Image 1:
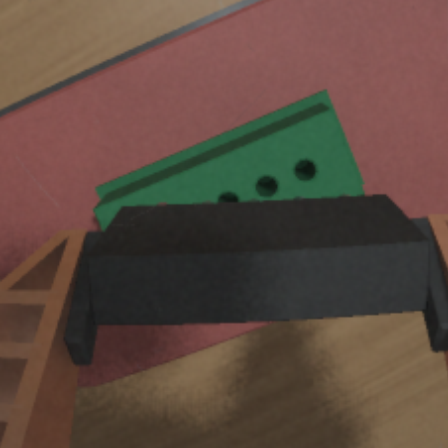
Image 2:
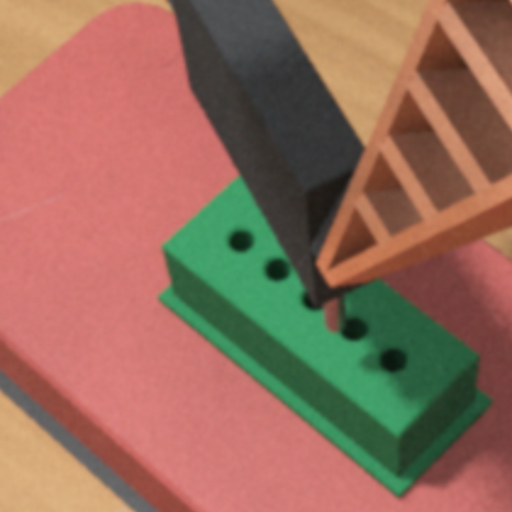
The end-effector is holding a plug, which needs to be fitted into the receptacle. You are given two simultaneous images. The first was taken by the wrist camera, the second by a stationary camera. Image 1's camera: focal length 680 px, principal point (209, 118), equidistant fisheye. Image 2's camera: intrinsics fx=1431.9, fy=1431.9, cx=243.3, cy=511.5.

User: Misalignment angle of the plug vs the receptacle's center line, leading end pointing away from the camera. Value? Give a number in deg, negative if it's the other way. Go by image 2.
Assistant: 0
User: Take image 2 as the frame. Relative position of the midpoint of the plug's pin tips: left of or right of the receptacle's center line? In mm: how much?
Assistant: 3.3 mm left
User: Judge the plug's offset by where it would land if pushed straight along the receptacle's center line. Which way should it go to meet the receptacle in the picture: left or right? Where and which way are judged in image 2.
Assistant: Right
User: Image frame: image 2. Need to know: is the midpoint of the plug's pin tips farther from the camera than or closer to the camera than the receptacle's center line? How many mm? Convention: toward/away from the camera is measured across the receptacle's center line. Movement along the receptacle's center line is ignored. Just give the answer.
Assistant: 3.8 mm farther
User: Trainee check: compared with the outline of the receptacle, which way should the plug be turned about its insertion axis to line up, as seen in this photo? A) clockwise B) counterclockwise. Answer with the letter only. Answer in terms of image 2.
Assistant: B
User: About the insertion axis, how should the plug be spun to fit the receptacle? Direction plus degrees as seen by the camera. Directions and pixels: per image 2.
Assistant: CCW 21°
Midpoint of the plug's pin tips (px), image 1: (253, 207)
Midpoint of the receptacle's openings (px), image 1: (228, 203)
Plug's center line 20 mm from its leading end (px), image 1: (256, 239)
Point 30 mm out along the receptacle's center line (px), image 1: (224, 250)
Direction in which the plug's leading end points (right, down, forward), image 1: [0.04, -0.11, 0.99]
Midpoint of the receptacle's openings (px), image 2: (315, 297)
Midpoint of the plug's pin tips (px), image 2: (286, 239)
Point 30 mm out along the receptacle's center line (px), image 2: (304, 180)
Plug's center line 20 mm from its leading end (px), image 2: (276, 155)
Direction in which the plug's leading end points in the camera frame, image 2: [0.10, 0.38, 0.92]
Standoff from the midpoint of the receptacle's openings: 10.9 mm
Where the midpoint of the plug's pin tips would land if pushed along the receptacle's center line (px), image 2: (291, 278)
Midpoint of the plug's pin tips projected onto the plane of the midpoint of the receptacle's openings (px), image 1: (252, 193)
